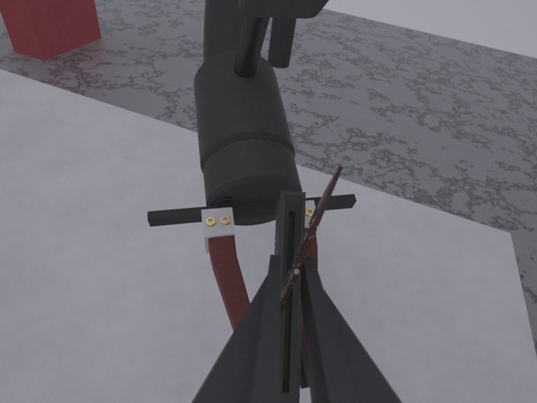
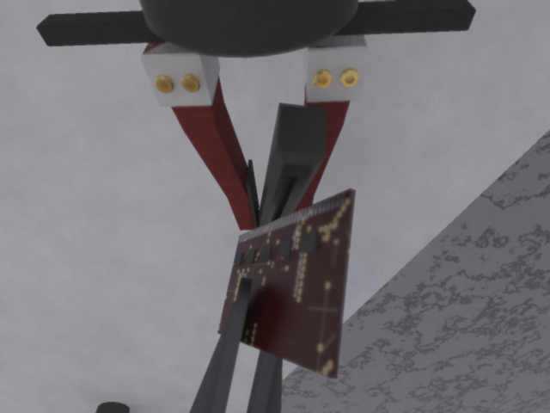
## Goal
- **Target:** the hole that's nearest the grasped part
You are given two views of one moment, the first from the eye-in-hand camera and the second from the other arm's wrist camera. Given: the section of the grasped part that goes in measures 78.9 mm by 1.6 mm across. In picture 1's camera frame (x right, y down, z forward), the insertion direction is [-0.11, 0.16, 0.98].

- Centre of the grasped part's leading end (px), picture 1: (291, 271)
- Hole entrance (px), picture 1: (289, 298)
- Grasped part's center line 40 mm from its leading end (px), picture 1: (297, 270)
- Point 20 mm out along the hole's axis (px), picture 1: (297, 303)
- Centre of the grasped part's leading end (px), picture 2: (280, 219)
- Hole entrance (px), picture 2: (277, 215)
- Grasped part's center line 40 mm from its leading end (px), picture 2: (258, 337)
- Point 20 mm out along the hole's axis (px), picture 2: (274, 265)
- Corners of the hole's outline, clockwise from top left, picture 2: (286, 176), (298, 177), (271, 236), (265, 235)
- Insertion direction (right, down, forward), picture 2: [0.04, -0.96, 0.29]
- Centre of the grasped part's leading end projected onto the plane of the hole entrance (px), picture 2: (281, 206)
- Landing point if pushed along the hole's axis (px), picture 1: (290, 271)

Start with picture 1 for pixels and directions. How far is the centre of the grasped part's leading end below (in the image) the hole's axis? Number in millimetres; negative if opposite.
-12.0

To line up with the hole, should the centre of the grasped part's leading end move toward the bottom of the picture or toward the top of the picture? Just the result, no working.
Down

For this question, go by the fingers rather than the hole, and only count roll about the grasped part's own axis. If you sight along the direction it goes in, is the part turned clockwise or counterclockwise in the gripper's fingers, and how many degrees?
Clockwise, 21 degrees

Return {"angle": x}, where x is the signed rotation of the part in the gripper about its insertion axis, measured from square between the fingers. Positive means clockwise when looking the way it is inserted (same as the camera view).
{"angle": 21}

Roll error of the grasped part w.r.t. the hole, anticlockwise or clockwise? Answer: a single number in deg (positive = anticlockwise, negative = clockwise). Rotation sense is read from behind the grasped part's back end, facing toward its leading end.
-21

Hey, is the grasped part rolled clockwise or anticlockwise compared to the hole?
Clockwise

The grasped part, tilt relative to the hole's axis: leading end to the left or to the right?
Right

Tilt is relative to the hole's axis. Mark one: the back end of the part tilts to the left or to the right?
left

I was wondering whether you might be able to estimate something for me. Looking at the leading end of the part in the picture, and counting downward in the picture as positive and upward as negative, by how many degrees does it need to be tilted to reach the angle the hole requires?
-2°
